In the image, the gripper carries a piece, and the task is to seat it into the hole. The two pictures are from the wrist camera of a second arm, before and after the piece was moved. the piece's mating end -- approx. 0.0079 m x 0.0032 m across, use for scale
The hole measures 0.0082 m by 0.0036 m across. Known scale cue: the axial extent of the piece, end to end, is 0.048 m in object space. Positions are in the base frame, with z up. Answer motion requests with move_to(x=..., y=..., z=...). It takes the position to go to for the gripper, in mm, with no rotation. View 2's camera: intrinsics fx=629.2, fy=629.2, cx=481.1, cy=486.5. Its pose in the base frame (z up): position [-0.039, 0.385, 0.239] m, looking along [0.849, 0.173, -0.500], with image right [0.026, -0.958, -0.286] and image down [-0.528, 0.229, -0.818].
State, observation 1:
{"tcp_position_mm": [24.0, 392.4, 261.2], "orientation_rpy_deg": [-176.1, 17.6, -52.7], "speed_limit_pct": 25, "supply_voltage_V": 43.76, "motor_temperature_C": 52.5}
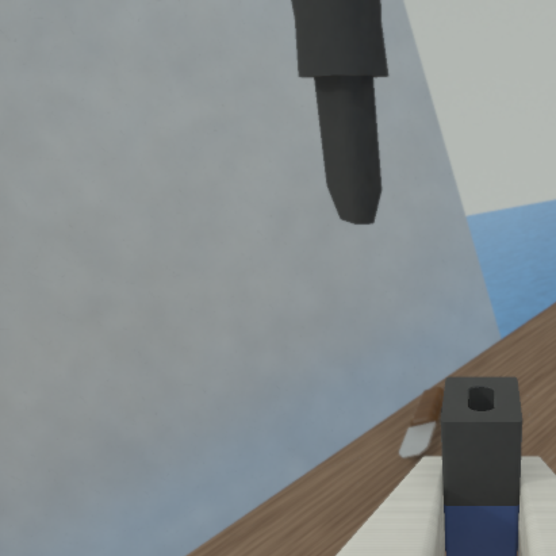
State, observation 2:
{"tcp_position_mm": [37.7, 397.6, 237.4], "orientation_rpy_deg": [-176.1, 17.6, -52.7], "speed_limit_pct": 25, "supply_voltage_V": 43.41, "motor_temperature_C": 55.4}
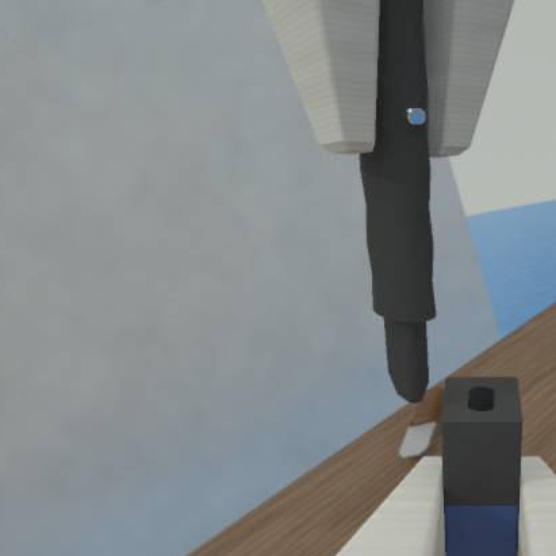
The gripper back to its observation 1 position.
move_to(x=24.0, y=392.4, z=261.2)

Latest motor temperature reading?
55.4 C
